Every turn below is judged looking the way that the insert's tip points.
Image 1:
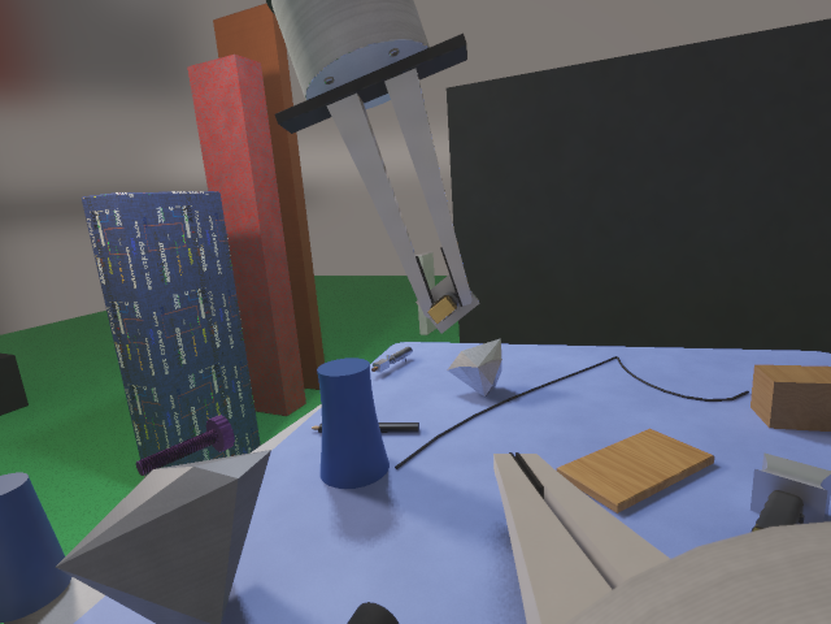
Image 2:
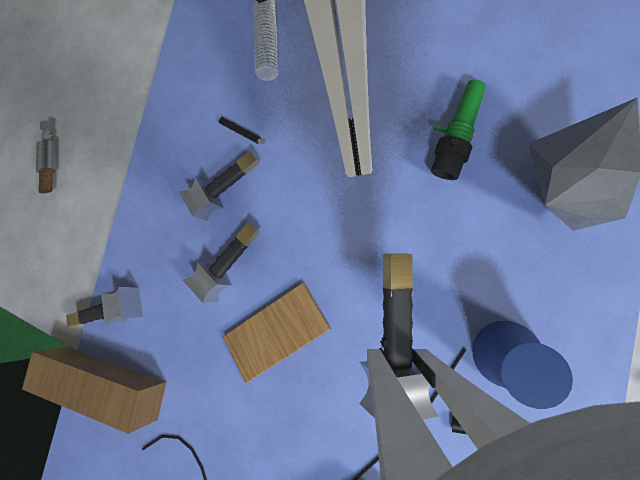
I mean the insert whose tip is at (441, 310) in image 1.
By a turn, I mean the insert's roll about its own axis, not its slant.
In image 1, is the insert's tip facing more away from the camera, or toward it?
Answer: Toward
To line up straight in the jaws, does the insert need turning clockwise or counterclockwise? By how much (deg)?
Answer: 20° counterclockwise
